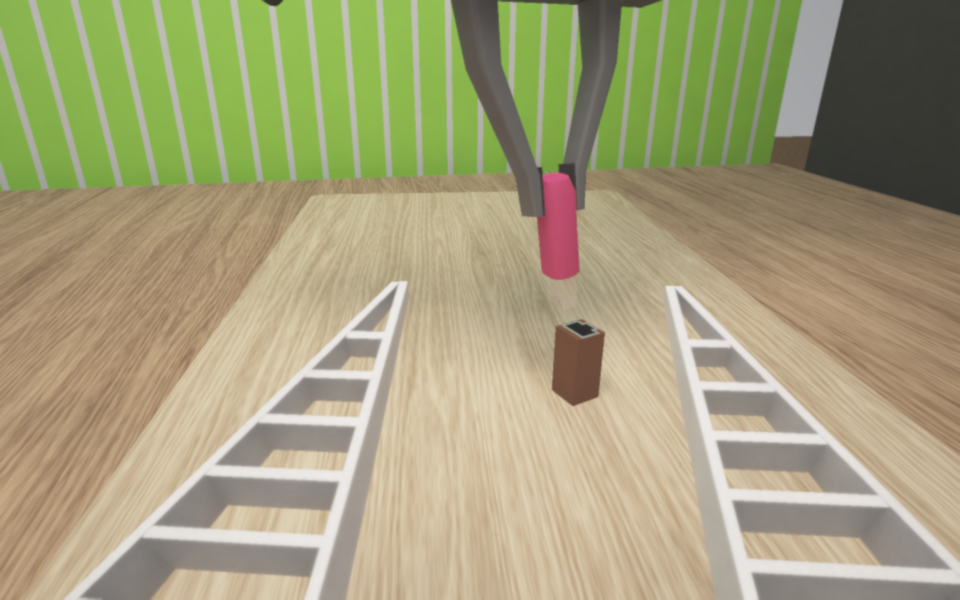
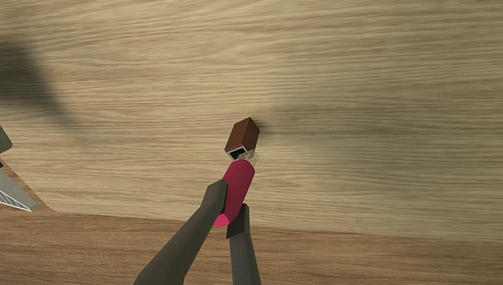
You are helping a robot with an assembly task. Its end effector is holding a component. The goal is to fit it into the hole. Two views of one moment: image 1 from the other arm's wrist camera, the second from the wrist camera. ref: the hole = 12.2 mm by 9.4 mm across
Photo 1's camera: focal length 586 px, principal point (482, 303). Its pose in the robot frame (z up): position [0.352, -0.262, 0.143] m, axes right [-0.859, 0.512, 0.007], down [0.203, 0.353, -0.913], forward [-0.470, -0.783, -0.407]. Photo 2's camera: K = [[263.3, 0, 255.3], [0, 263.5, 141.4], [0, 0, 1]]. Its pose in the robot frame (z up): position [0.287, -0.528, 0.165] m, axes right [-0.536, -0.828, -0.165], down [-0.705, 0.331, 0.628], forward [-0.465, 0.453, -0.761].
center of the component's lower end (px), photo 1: (562, 302)
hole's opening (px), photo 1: (580, 329)
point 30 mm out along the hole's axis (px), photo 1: (585, 262)
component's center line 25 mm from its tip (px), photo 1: (558, 250)
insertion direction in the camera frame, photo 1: [-0.01, 0.91, 0.41]
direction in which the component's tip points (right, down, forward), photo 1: [0.13, 0.87, 0.48]
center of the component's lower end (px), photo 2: (249, 155)
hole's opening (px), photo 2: (238, 153)
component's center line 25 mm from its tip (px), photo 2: (237, 179)
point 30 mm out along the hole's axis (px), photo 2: (228, 186)
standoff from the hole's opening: 8.0 mm
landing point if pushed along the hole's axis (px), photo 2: (251, 147)
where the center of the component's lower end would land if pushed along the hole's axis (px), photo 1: (561, 319)
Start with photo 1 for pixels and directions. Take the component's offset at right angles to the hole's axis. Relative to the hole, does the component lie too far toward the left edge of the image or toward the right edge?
It lies too far toward the left edge.
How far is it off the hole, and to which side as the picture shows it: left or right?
8.2 mm to the left
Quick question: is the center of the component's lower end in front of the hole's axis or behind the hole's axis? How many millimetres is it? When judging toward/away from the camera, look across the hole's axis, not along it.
8.2 mm behind
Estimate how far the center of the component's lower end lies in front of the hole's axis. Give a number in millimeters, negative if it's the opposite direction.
-8.2
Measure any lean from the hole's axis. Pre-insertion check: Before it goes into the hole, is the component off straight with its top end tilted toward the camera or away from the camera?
Its top end is tilted 6° toward the camera.
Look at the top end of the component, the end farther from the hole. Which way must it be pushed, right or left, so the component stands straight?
Right
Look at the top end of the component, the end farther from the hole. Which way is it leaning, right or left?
Left
